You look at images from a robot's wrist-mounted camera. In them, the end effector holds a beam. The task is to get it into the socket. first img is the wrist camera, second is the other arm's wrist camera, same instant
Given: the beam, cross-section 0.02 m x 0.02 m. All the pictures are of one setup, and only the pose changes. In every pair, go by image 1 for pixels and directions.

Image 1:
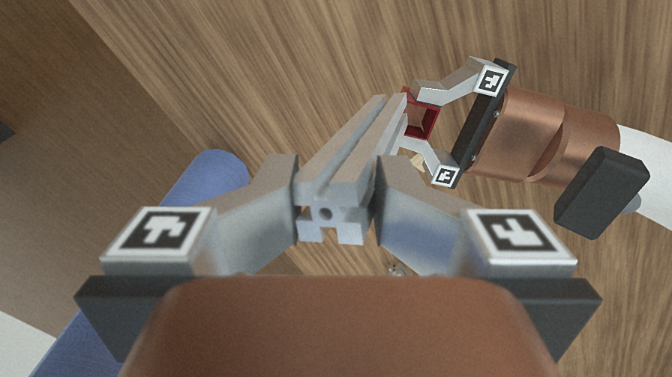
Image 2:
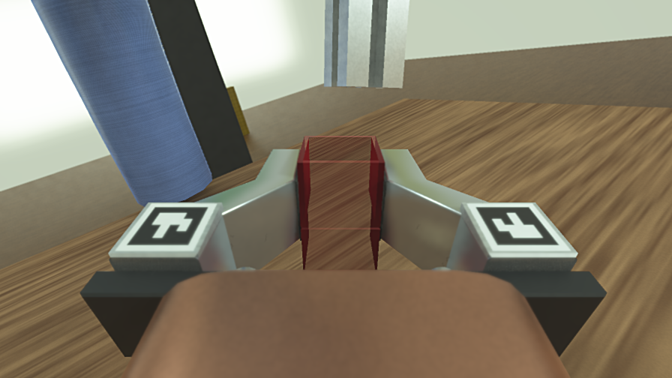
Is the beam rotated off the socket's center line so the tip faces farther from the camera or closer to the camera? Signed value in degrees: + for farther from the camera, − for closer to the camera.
6

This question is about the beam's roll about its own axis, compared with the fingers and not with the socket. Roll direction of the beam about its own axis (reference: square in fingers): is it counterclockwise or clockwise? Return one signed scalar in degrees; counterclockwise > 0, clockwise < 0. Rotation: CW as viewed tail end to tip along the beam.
9

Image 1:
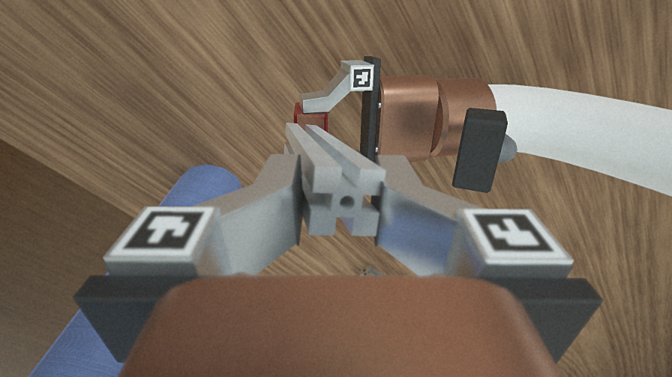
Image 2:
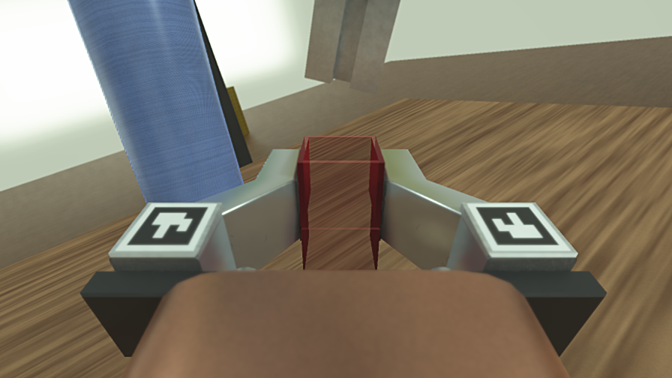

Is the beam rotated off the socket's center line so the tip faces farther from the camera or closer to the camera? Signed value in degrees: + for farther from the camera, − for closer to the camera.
11

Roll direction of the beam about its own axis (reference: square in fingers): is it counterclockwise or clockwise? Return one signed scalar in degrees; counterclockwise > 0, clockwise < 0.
-6

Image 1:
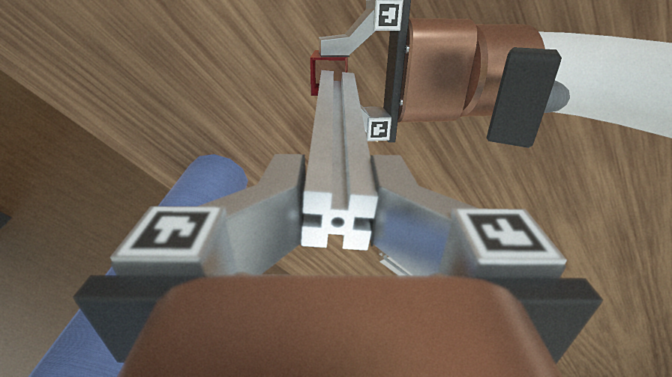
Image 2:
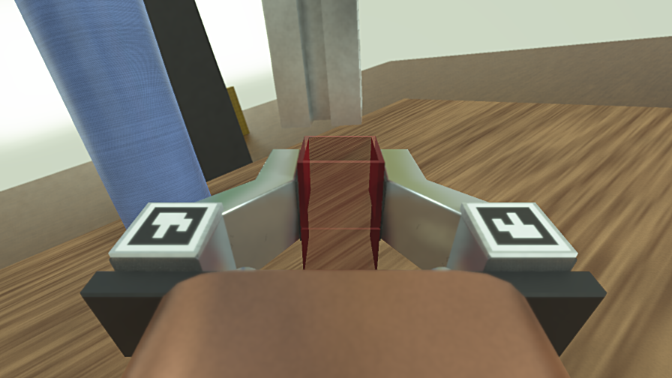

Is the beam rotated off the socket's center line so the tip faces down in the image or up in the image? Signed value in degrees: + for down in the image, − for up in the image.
-4

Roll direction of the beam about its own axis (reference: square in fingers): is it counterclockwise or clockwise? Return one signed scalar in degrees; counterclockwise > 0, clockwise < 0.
-5

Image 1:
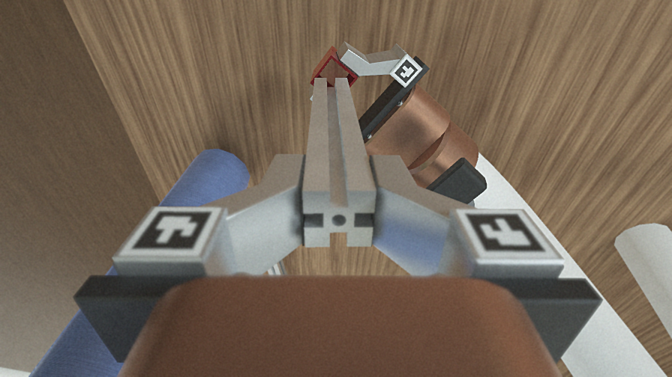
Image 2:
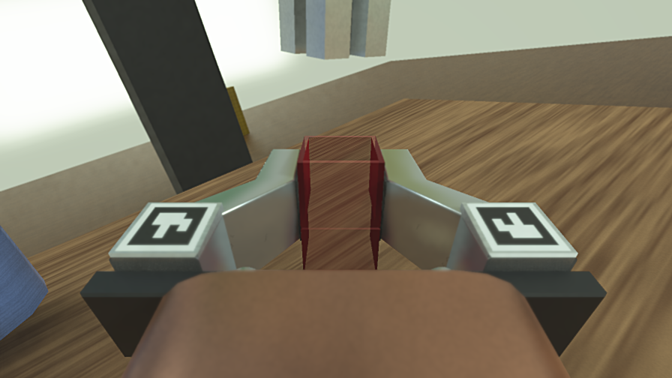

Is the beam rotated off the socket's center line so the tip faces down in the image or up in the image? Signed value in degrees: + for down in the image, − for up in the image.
1

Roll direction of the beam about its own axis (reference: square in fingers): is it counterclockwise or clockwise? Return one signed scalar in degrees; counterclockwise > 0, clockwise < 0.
0
